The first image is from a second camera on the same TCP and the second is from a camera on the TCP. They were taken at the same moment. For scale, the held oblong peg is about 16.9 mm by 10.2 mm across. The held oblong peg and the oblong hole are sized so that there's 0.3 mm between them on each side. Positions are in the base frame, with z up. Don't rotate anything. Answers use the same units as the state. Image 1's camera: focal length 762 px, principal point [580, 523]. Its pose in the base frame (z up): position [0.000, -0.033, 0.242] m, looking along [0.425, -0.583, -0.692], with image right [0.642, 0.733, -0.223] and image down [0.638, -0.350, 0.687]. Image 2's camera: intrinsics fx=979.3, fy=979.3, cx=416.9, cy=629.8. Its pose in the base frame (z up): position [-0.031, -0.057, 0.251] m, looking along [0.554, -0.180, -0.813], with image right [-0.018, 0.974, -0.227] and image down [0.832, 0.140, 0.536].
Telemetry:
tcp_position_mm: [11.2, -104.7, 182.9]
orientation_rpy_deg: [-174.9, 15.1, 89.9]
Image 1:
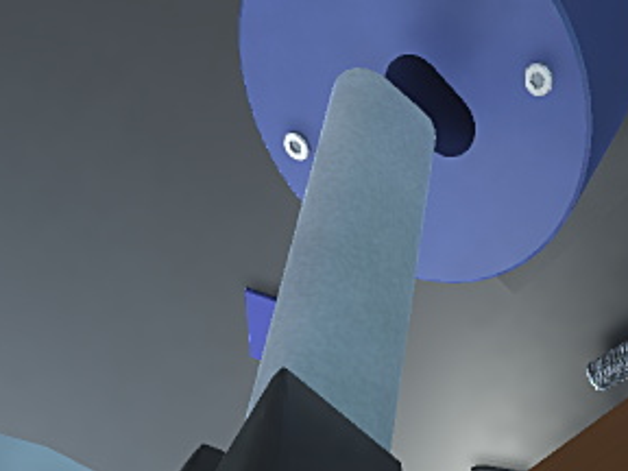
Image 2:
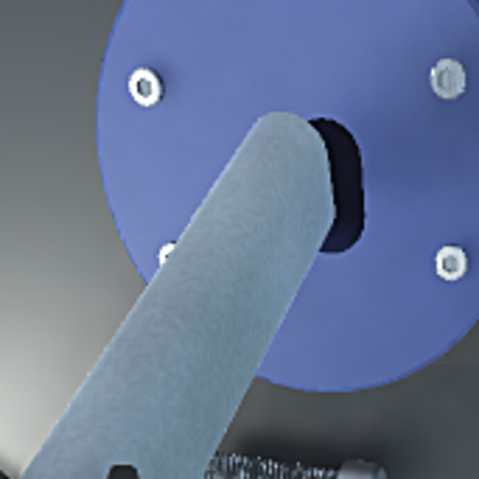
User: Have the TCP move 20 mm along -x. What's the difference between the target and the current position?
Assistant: [-20.0, 0.0, 0.0]
